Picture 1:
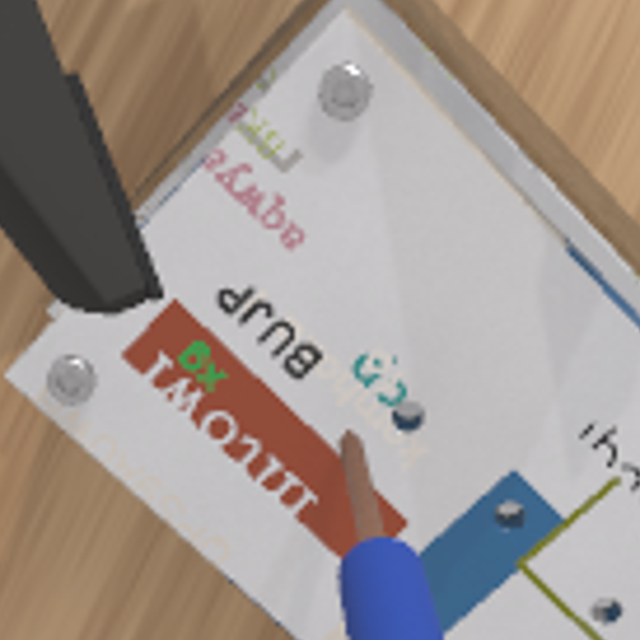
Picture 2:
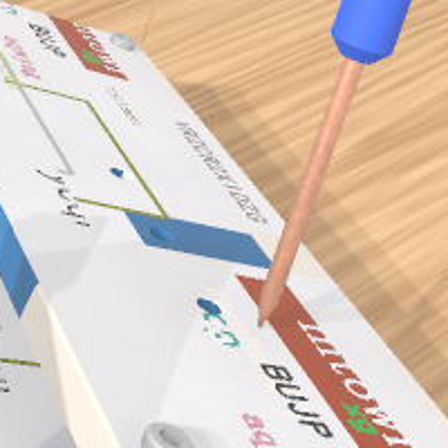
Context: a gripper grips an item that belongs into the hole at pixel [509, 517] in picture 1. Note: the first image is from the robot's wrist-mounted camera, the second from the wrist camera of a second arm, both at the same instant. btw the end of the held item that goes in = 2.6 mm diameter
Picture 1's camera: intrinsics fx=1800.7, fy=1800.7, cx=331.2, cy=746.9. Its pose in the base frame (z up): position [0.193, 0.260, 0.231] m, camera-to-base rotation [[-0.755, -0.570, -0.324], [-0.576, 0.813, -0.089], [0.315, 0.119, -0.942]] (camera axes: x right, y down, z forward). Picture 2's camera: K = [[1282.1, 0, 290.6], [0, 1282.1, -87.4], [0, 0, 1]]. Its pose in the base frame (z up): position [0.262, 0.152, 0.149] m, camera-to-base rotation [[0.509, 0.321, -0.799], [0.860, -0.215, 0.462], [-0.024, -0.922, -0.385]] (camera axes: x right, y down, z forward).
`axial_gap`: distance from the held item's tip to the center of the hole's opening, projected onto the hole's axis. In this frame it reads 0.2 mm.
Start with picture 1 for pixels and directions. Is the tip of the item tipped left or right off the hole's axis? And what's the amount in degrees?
7° left
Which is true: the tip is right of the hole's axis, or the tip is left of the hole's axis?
left
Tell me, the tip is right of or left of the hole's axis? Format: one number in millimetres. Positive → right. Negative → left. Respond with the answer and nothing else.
-18
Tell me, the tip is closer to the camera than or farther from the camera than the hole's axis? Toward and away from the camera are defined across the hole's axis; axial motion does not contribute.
closer
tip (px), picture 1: x=347, y=431
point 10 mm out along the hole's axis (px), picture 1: x=512, y=552
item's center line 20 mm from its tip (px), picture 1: x=363, y=500
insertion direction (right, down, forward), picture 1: [0.05, -0.50, 0.87]
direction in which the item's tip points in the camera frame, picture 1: [-0.07, -0.50, 0.86]
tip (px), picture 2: x=259, y=327
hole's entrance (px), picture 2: x=161, y=234
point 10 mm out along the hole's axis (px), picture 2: x=193, y=171
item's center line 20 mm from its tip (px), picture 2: x=311, y=181
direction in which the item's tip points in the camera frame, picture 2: [-0.33, 0.94, 0.09]
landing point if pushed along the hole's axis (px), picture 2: x=258, y=328
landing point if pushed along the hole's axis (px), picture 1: x=347, y=431
